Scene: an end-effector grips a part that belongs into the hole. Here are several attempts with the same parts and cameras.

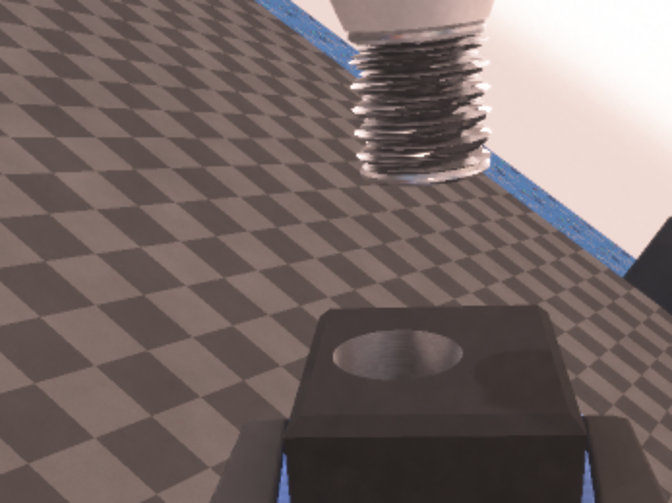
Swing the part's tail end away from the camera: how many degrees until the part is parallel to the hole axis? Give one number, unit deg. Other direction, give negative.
-0.4

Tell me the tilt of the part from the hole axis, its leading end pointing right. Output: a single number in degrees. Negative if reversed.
+2.8

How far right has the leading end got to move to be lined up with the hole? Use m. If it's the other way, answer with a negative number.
-0.0041

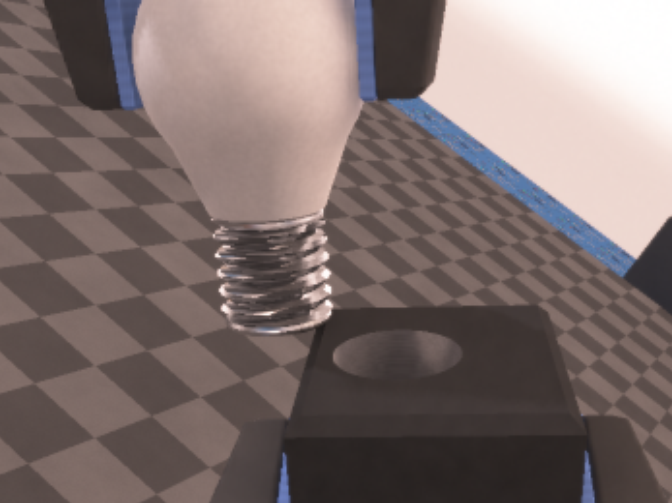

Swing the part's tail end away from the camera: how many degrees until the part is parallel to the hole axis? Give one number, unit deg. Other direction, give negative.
-2.2

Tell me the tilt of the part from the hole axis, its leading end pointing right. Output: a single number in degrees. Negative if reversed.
+0.6

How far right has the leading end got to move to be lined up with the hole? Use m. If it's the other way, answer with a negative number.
+0.0171

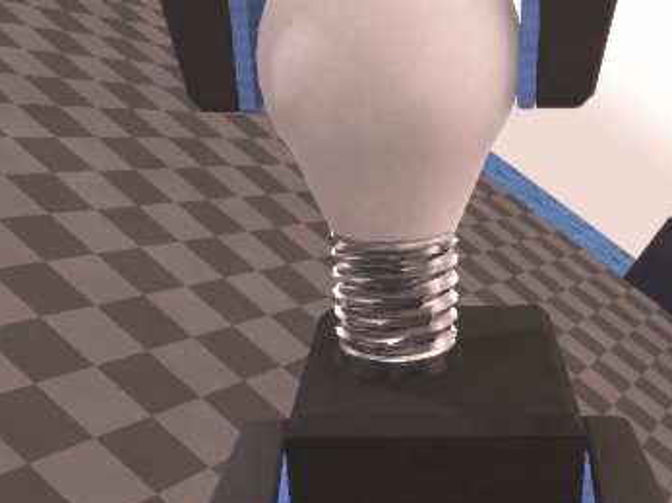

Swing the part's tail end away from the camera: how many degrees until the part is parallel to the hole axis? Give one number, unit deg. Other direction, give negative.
0.0

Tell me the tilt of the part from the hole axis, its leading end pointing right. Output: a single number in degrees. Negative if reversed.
0.0

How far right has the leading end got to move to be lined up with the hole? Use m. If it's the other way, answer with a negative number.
0.0000

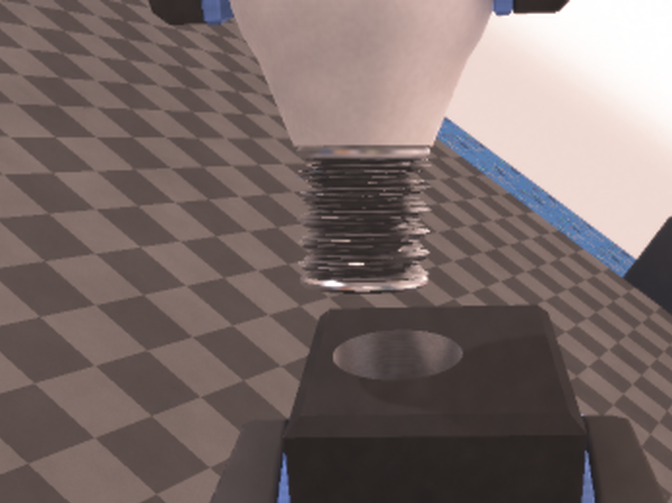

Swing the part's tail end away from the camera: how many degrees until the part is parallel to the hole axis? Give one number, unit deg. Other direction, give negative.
-10.7

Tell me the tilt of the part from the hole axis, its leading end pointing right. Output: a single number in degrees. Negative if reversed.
-2.1

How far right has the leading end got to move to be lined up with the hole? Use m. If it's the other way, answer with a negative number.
+0.0042

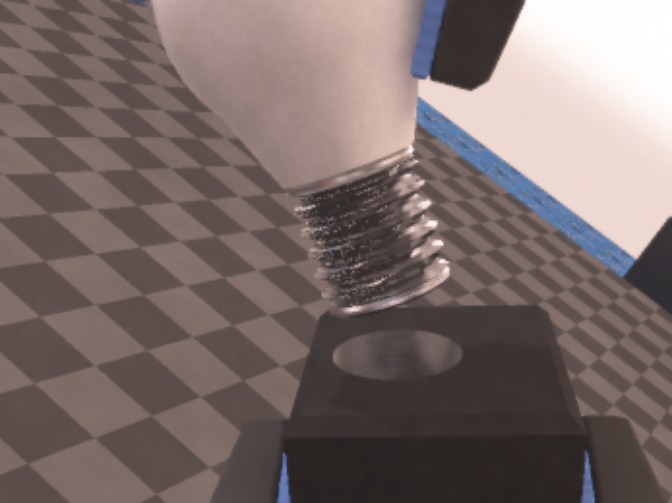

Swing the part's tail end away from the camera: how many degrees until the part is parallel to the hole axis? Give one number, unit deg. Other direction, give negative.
-5.9

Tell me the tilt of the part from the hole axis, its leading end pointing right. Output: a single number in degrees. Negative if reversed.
+16.1

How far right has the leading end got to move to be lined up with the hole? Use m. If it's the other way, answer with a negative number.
+0.0008

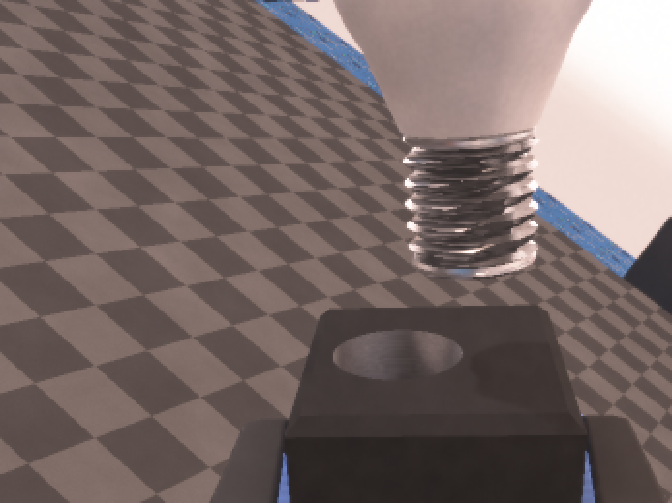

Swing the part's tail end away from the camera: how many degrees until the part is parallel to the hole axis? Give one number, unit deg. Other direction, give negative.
-1.0

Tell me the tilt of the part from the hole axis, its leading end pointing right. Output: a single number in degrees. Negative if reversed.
+2.5

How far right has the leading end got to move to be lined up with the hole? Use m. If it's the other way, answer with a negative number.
-0.0104

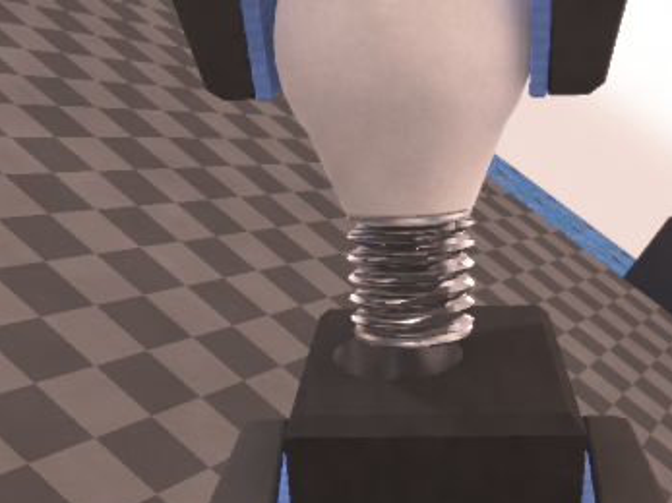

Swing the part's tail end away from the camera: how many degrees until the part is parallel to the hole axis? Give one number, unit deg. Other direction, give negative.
-6.9

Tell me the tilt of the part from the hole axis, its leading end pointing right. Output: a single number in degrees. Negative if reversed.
+0.7

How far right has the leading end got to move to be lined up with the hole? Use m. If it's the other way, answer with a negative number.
-0.0022

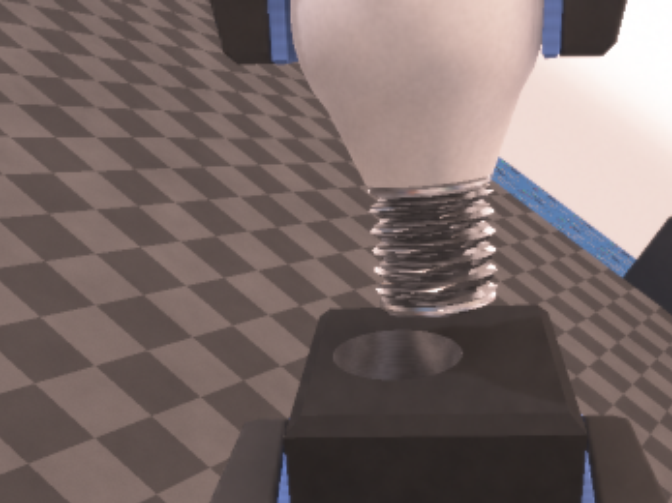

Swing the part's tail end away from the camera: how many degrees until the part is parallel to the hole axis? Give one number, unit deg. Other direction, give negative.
-6.2

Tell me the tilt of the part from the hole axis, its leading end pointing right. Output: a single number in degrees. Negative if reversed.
+3.5

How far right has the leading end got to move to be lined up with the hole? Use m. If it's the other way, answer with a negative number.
-0.0058
